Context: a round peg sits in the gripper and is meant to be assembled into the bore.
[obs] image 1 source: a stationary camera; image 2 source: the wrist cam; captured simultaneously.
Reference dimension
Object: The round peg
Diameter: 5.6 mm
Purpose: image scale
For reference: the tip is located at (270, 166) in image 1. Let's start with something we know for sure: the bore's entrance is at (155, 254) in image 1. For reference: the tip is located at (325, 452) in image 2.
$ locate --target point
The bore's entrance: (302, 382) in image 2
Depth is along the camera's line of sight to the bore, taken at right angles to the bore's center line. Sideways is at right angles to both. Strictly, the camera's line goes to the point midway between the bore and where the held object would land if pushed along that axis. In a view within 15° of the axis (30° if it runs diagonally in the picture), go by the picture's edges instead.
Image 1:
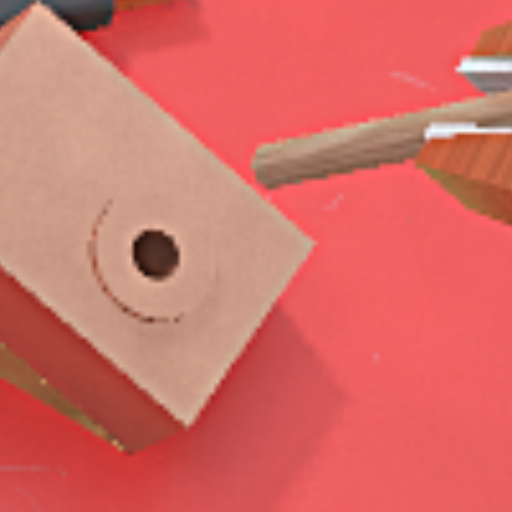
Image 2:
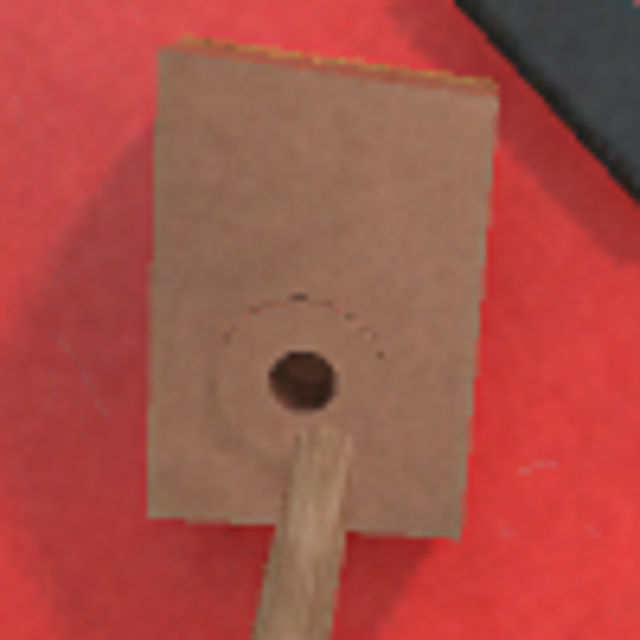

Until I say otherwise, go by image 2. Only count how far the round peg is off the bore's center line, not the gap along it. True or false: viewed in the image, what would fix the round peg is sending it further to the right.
False

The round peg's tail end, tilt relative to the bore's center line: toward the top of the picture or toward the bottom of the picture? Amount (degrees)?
Down, 11°

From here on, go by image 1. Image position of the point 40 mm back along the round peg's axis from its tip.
(477, 122)

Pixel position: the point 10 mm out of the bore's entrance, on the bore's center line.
(190, 234)

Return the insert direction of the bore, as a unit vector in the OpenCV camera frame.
[-0.34, 0.25, 0.90]

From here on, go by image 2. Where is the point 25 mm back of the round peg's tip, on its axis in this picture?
(298, 599)

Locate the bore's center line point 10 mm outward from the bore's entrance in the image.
(295, 406)

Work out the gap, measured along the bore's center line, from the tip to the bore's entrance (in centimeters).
2.91 cm

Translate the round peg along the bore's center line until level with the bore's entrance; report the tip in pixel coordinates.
(341, 376)

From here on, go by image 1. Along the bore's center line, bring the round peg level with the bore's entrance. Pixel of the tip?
(164, 227)
